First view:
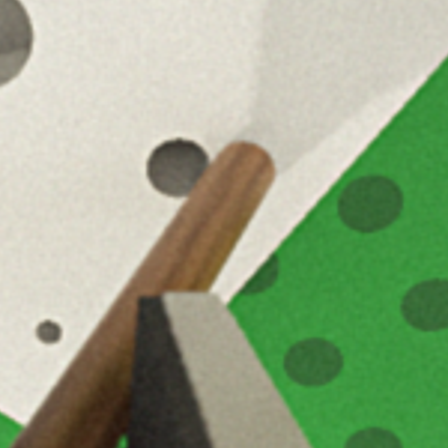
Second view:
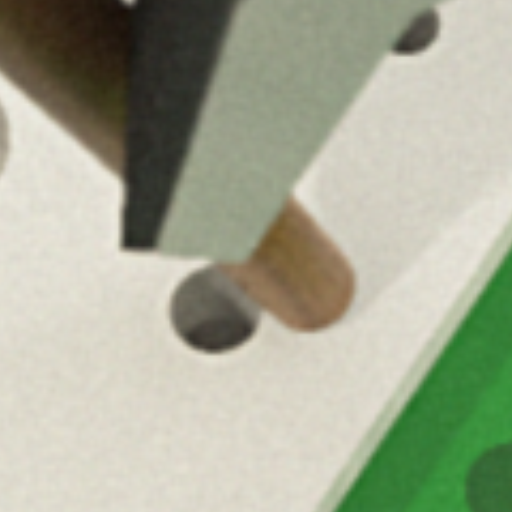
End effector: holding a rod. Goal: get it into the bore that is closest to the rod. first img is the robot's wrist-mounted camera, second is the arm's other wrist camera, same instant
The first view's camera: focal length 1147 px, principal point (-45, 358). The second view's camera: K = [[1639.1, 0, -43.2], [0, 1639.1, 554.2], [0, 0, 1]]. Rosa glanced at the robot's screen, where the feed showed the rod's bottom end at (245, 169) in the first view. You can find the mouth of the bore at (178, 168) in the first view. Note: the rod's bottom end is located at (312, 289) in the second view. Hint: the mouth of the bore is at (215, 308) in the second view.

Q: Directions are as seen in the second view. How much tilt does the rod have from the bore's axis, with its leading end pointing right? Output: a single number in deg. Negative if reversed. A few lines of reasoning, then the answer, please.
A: Leading end at (312, 289)
50 mm back along its center line: (94, 67)
If it were straight, that would be at (335, 2)
The difference has a component of 242.4 px left
At about 17.73 px/mm, that's 242.4 / 17.73 = 13.7 mm
Its rear end leans asin(13.7 / 50) = 16° that way, so its leading end points right
=> +16
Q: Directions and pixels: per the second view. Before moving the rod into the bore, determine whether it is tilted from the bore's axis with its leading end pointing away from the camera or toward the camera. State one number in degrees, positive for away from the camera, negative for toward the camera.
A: +2
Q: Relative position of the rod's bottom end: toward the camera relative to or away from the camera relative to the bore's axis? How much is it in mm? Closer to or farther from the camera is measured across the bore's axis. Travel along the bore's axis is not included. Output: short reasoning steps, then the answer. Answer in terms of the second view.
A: The second view: leading end at (312, 289), bore at (215, 308)
The first view: leading end at (245, 169), bore at (178, 168)
Let g be the gap along the axis, d the offset away from the second view's camera, and s the offset to the right in the second view
s ≈ 8.2 mm
In the second view it looks 0.6 mm out along the axis: 0.31 g + 0.95 d - 0.09 s = 0.6
In the first view it looks -0.2 mm out along the axis: 0.38 g - 0.93 d = -0.2
Solving: g = 1.6 mm, d = 0.9 mm
=> away, 0.9 mm
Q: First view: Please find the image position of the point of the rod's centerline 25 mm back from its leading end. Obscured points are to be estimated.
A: (185, 261)
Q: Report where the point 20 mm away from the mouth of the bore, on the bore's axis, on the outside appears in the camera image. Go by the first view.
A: (174, 236)
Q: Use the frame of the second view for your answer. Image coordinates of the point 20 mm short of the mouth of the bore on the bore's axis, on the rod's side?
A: (207, 226)
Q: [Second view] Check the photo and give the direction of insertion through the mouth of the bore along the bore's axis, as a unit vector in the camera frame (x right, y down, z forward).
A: [0.18, 0.16, 0.97]
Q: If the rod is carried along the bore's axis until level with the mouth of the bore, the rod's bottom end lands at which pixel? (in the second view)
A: (311, 295)
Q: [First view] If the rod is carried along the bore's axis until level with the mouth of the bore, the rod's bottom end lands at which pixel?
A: (244, 163)
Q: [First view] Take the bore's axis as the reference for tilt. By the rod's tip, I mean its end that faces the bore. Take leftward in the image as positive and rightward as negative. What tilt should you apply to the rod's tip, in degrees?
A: 16°
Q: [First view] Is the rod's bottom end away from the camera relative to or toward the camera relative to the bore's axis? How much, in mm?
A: toward, 0.3 mm
